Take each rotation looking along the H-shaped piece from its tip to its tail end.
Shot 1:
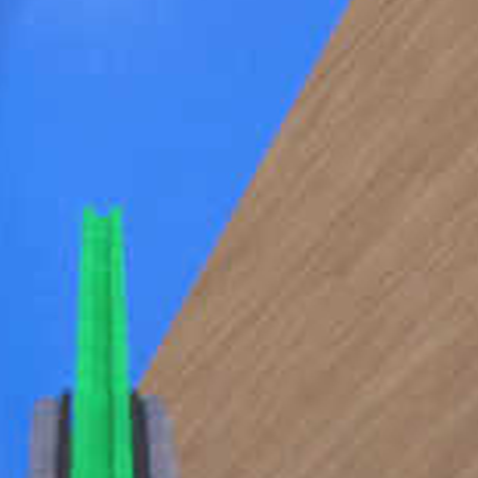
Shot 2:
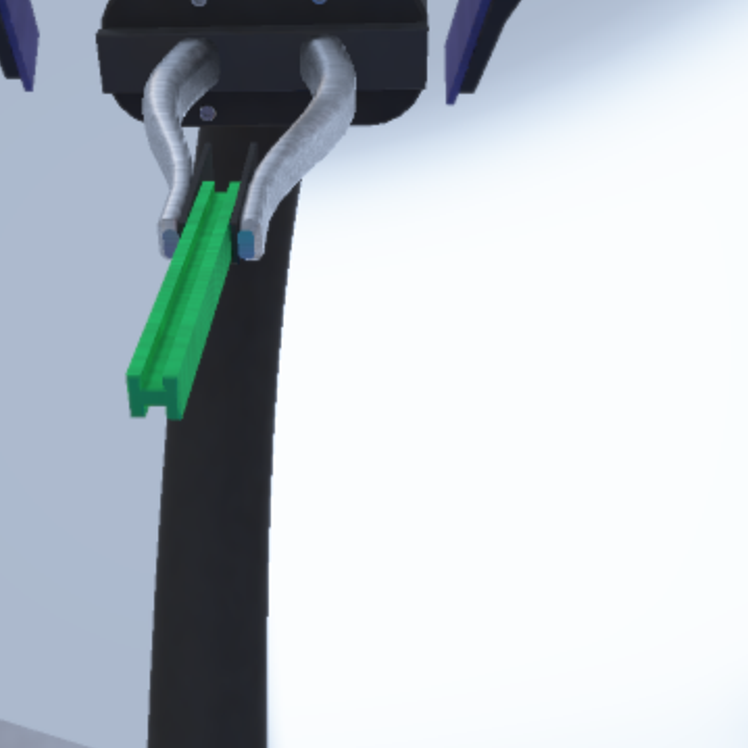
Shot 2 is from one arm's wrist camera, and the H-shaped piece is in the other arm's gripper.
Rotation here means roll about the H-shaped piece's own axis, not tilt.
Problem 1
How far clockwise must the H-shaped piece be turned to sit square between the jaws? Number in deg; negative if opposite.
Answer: 0.0
